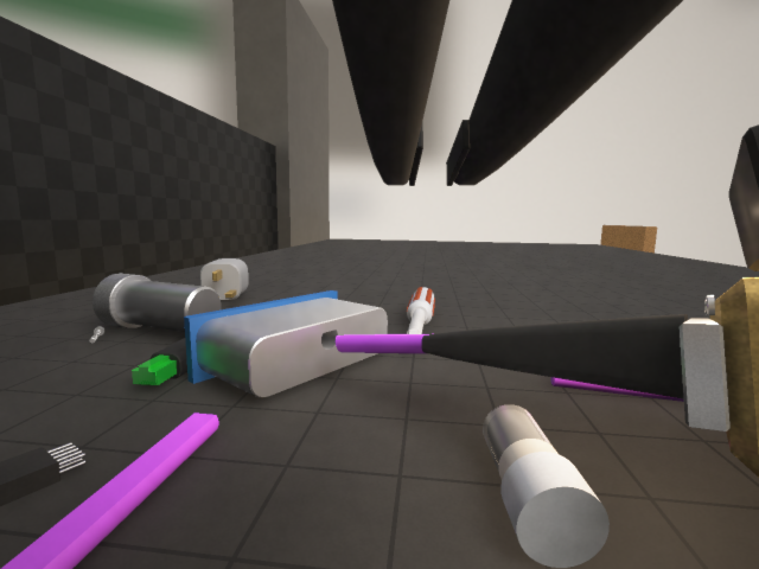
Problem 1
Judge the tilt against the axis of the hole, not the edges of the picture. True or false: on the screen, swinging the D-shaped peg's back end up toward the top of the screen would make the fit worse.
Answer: True
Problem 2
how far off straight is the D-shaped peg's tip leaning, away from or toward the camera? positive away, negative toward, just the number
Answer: -4.0°
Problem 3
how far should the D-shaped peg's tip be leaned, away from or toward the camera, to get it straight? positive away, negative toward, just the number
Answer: +4.0°
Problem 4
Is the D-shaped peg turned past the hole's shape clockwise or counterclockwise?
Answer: clockwise
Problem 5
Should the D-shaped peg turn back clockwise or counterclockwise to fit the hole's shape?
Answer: counterclockwise
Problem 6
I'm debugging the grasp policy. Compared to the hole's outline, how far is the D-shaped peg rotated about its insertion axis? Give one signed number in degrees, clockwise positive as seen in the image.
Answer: 10.0°
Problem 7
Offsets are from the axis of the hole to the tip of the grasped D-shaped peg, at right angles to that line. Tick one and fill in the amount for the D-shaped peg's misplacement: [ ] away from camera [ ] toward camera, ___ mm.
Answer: Toward camera, 2.9 mm
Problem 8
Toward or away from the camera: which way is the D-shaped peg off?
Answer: Toward the camera
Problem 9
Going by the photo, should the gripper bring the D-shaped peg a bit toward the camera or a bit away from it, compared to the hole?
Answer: A bit away from the camera, 2.9 mm.
